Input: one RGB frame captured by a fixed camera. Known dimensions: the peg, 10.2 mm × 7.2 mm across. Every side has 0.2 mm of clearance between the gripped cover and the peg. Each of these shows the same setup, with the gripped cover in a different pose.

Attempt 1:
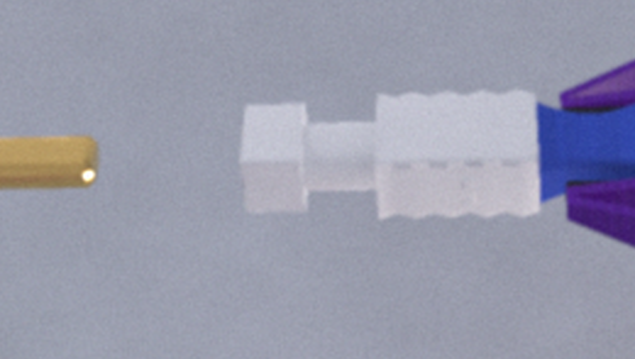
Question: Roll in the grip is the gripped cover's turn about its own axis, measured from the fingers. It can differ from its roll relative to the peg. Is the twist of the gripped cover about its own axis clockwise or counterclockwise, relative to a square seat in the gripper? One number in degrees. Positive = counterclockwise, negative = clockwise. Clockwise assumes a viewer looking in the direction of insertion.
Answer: 0

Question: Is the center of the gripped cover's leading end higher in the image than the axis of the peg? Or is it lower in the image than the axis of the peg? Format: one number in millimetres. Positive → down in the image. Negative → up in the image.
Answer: 0.0

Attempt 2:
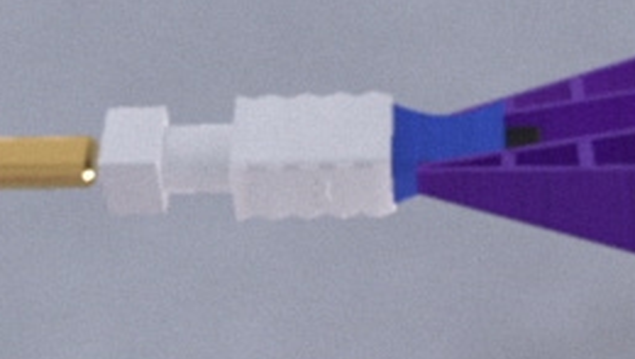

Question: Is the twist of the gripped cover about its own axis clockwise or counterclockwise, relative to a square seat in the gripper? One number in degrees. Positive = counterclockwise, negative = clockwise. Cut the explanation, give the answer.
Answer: 24

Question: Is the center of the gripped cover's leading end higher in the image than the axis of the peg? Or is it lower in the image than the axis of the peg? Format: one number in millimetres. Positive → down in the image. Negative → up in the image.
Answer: -0.1

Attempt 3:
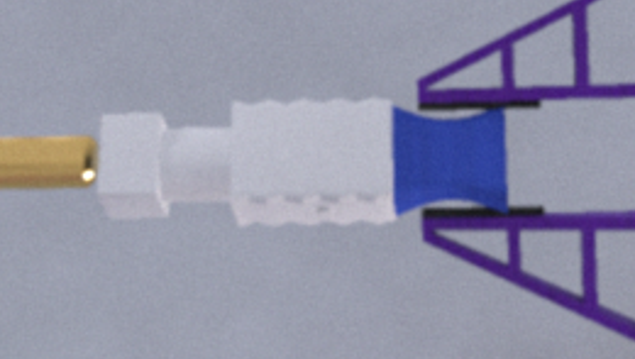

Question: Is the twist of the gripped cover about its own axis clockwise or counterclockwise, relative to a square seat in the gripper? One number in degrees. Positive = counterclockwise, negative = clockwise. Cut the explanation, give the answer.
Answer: -23

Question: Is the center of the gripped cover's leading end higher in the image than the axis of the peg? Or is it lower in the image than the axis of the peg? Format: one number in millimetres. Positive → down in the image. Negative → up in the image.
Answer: 1.0

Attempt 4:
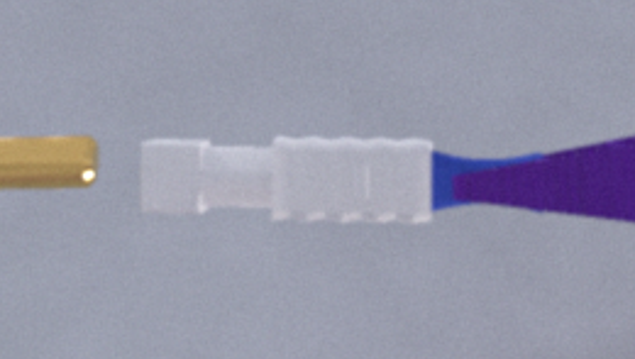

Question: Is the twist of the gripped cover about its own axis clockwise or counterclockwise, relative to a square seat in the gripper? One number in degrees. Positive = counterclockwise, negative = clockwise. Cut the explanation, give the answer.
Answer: 1

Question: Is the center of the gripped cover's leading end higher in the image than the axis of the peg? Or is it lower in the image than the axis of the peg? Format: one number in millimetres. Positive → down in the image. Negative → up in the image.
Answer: 2.6

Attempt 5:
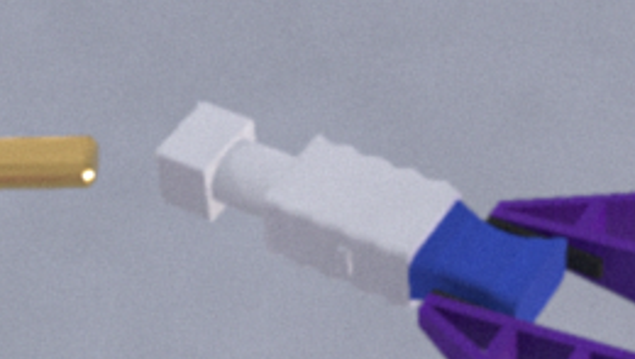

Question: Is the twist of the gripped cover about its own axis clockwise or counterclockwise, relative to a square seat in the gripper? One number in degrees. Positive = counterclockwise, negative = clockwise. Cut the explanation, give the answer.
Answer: 0

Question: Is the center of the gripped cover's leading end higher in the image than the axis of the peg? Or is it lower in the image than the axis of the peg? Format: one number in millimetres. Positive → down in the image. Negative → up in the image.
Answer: -1.5

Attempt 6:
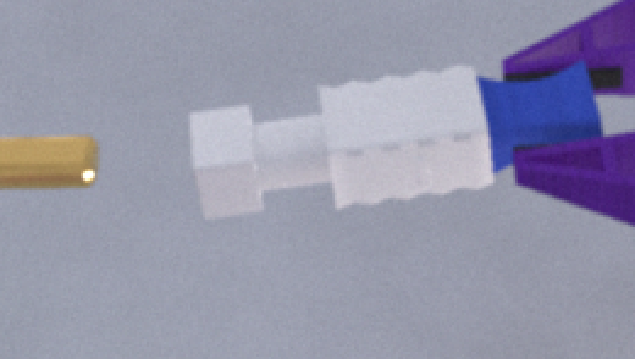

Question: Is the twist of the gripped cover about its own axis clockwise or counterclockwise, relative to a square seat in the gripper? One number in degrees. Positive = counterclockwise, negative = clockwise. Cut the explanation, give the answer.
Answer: 0

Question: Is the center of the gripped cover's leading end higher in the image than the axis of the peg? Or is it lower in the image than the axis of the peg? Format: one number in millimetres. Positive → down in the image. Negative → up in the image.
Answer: 1.2

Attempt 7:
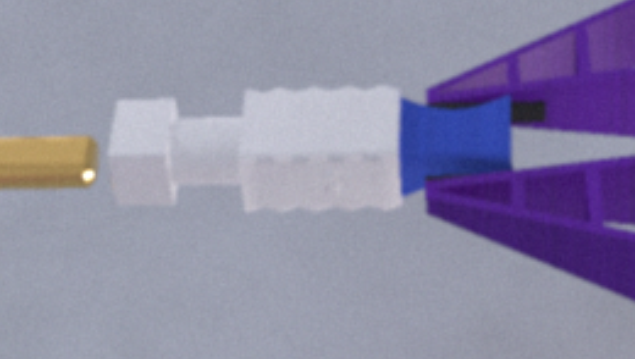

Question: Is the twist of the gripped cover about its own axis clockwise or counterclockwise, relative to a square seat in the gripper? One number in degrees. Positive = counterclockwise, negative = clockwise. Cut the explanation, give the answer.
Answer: 0

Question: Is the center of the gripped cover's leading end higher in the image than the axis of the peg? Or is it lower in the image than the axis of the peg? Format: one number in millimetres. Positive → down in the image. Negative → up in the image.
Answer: -1.5

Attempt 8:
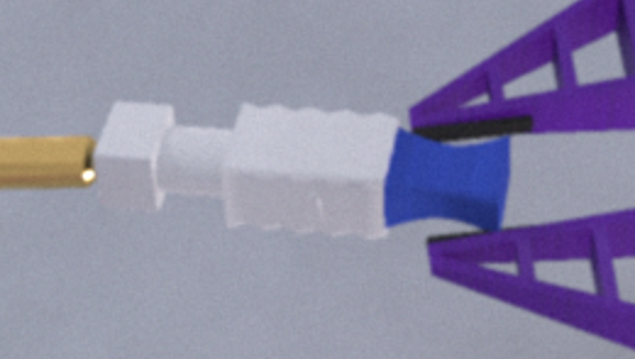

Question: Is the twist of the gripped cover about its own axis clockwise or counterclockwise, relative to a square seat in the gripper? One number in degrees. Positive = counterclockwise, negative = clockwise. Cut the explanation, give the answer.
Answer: -22

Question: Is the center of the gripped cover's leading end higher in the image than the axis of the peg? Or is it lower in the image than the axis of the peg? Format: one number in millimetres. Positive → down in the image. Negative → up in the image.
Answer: -1.4
